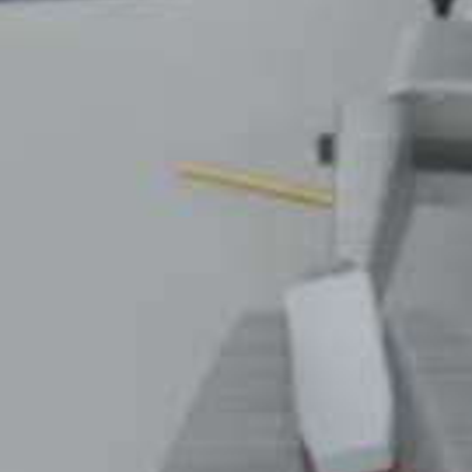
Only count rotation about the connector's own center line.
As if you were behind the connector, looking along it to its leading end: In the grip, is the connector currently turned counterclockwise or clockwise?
counterclockwise
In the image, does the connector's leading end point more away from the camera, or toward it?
away
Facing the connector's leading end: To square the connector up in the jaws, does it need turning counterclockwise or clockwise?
counterclockwise
